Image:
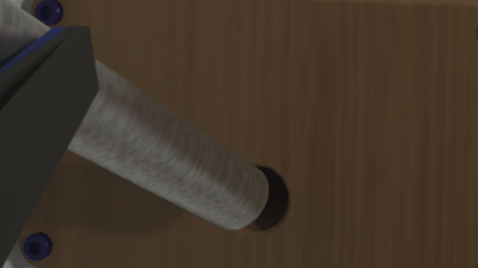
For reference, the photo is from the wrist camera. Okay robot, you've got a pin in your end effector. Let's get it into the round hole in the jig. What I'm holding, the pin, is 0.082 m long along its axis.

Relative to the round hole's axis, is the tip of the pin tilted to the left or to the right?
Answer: Right

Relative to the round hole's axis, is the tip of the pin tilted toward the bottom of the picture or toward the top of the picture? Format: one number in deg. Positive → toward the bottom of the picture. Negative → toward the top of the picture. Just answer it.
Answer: +32

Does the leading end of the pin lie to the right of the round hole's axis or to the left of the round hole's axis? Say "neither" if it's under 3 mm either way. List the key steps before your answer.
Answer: Tip at (238, 197), round hole at (255, 199)
Gap along the axis ≈ 10.3 mm
Pushed straight in, it lands at (258, 183)
Its miss has a component of 2.8 px to the right
Scale that way ≈ 4.32 px/mm
Offset = 2.8 / 4.32 = 0.6 mm
Answer: neither

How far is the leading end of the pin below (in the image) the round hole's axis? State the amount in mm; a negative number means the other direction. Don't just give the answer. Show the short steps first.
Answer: Tip at (238, 197), round hole at (255, 199)
Gap along the axis ≈ 10.3 mm
Pushed straight in, it lands at (258, 183)
Its miss has a component of 16.4 px toward the top of the picture
Scale that way ≈ 4.51 px/mm
Offset = 16.4 / 4.51 = 3.6 mm
Answer: -3.6
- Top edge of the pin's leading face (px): (248, 165)
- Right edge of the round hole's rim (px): (287, 200)
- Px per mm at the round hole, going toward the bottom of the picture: 4.5
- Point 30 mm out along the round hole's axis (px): (190, 247)
